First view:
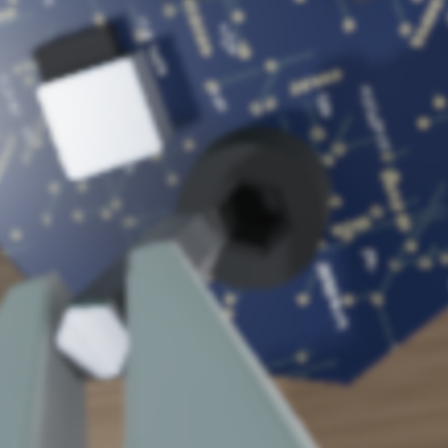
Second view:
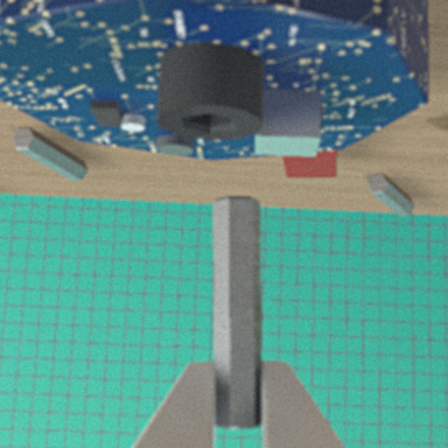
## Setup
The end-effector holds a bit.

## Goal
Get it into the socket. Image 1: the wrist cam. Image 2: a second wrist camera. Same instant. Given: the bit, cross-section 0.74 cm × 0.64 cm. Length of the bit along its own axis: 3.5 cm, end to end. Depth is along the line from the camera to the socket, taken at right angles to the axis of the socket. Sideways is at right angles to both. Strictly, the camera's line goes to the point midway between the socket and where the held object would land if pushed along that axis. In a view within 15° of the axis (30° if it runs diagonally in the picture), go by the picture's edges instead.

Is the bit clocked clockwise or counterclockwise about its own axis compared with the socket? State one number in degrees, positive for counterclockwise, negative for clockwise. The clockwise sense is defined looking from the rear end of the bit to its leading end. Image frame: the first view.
+20

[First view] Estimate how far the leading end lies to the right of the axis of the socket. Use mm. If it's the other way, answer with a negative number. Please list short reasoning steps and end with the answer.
Leading end at (187, 244), socket at (249, 217)
Gap along the axis ≈ 11.5 mm
Pushed straight in, it lands at (204, 214)
Its miss has a component of 42.2 px left
Scale that way ≈ 9.21 px/mm
Offset = 42.2 / 9.21 = 4.6 mm
Answer: -4.6

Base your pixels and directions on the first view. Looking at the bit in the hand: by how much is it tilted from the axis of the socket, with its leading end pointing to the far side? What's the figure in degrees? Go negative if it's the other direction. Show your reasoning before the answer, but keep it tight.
If it were straight, the bit would be seen about 19° from end-on
It's seen about 19° from end-on
Its rear end leans 19 - 19 = 0°
Answer: 0
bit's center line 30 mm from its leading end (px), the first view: (108, 326)
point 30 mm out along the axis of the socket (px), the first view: (210, 305)
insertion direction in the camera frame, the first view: [0.21, -0.14, 0.97]
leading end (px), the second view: (237, 199)
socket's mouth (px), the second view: (209, 123)
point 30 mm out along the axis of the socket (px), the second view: (200, 316)
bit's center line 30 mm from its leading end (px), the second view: (238, 396)
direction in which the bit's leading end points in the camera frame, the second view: [-0.01, -0.99, 0.14]
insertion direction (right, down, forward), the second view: [0.04, -0.98, 0.20]
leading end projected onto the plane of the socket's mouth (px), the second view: (239, 128)

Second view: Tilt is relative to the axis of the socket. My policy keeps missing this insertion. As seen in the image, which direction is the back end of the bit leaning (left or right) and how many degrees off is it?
Right, 3 degrees

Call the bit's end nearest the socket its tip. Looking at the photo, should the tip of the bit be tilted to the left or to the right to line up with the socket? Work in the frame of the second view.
To the right.
